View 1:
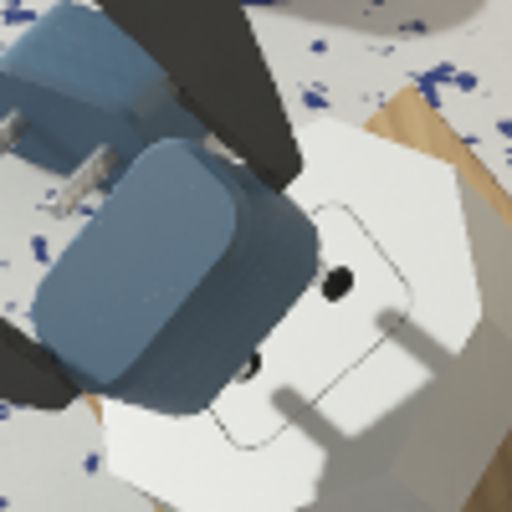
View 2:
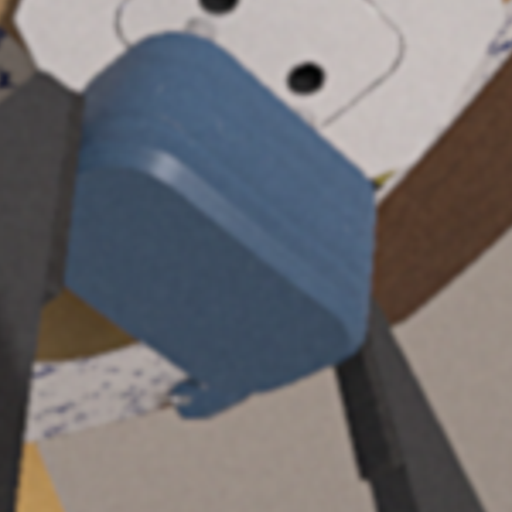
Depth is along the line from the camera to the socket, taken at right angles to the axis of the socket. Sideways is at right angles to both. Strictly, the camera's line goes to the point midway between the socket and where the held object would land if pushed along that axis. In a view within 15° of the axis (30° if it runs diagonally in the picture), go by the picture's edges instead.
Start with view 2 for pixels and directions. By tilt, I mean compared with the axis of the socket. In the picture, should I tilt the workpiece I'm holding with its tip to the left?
Yes
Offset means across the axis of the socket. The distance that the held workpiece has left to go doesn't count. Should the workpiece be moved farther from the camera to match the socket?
No
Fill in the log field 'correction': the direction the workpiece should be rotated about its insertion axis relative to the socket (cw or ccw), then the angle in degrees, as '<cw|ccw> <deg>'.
cw 4
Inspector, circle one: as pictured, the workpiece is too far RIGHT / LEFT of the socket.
Left
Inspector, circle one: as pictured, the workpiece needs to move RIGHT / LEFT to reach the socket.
Right
